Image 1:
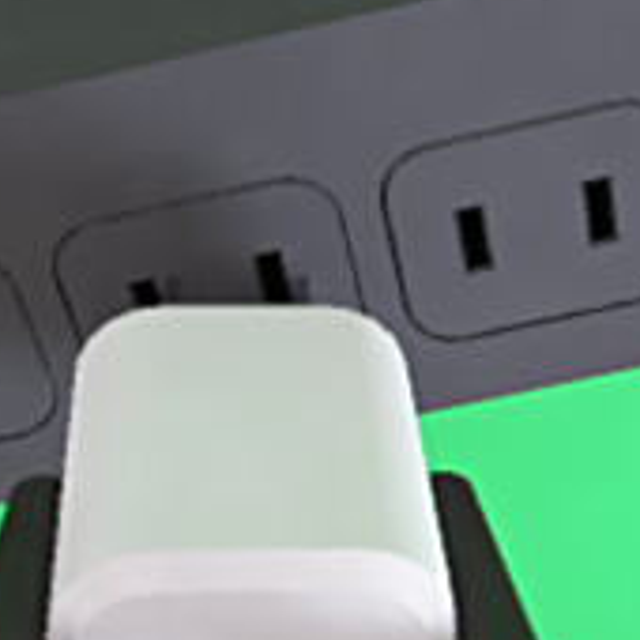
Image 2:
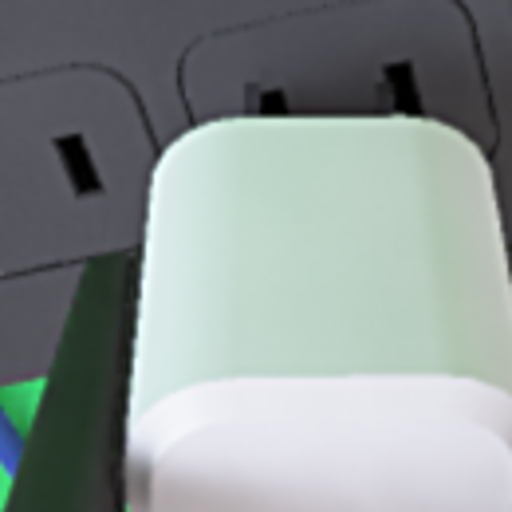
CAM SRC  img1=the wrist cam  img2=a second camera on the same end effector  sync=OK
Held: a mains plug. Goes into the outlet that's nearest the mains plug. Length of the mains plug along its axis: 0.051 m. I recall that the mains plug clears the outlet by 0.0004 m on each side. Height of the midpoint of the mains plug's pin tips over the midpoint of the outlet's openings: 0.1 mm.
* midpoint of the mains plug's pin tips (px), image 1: (236, 301)
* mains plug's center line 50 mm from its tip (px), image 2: (334, 500)
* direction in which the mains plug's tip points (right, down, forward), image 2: [-0.06, -0.54, 0.84]
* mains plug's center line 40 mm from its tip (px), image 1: (248, 578)

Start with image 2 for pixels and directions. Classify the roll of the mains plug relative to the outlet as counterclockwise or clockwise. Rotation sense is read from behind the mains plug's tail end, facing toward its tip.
clockwise
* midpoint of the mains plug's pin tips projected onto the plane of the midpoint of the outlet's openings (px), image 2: (317, 106)
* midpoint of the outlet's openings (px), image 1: (213, 298)

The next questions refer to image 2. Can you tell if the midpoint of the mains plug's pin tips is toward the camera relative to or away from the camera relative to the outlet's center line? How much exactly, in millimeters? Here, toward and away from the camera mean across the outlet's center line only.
toward, 0.5 mm
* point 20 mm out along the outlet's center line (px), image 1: (215, 419)
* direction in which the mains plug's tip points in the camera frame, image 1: [-0.06, -0.54, 0.84]
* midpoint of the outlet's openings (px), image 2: (341, 109)

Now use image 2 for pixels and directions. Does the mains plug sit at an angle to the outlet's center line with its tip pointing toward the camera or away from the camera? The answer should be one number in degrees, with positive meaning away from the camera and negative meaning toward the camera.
0.0
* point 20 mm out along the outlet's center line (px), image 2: (349, 238)

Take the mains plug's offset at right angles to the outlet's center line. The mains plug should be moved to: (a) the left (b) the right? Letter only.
b

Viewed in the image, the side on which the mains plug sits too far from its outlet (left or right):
Left
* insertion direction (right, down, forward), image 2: [-0.06, -0.54, 0.84]
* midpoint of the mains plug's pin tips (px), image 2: (317, 107)
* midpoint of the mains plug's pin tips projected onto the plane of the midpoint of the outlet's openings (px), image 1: (236, 301)
